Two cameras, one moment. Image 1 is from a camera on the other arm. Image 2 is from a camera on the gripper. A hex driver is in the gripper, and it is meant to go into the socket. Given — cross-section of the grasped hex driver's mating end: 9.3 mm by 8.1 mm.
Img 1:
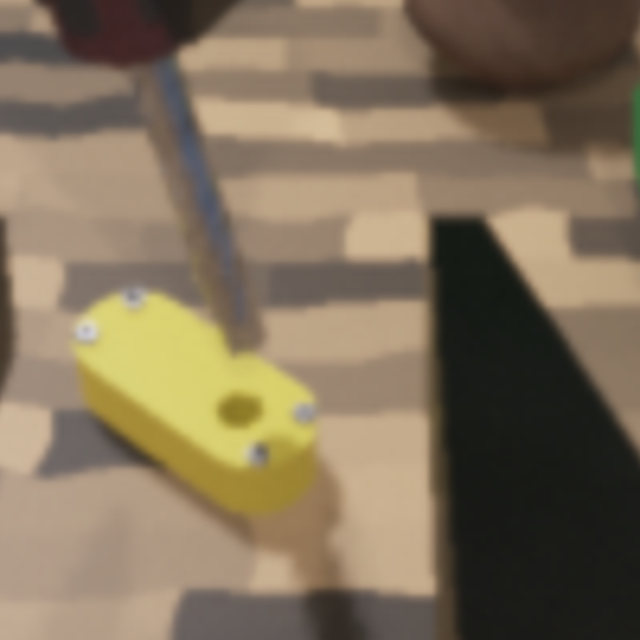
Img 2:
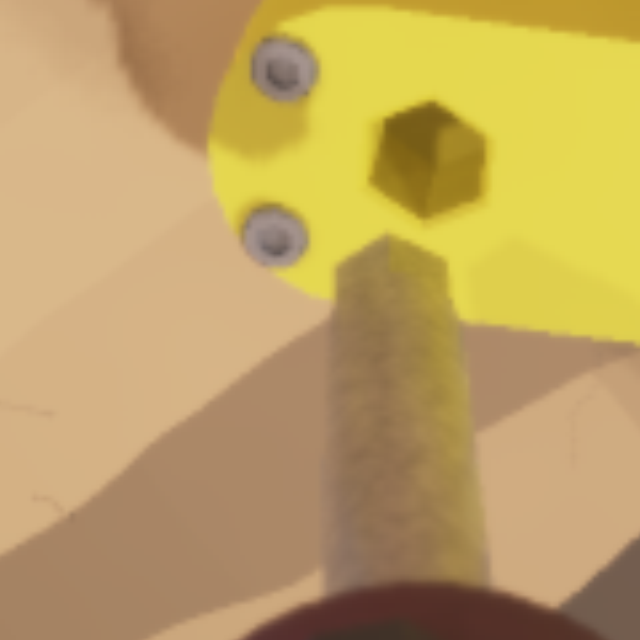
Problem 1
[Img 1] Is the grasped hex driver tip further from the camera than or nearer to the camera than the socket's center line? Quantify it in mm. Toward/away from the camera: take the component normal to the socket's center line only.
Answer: Further, 1.2 mm

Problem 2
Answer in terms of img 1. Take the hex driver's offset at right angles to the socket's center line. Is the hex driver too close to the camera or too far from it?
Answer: Too far

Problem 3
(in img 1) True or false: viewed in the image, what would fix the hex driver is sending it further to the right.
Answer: False

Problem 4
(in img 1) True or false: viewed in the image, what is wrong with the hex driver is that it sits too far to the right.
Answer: True

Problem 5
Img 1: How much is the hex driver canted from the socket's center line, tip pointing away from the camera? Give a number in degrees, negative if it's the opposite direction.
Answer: 1

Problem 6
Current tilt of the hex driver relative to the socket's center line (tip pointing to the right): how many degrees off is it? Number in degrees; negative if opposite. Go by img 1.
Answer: 11

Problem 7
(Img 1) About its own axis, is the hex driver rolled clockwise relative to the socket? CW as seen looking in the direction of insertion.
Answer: No
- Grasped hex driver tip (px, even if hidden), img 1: [244, 342]
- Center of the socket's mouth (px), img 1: [240, 409]
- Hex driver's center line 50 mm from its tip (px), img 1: [182, 155]
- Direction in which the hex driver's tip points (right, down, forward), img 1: [0.16, 0.75, 0.64]
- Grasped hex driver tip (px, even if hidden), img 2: [392, 291]
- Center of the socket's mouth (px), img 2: [425, 163]
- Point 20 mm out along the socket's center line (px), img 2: [395, 276]
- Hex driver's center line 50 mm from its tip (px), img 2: [406, 573]
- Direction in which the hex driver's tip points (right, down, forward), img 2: [-0.14, -0.41, 0.90]
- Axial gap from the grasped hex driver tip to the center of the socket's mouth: 18.5 mm
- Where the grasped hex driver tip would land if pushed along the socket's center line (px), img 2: [420, 186]
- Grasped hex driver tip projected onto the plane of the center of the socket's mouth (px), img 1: [247, 404]
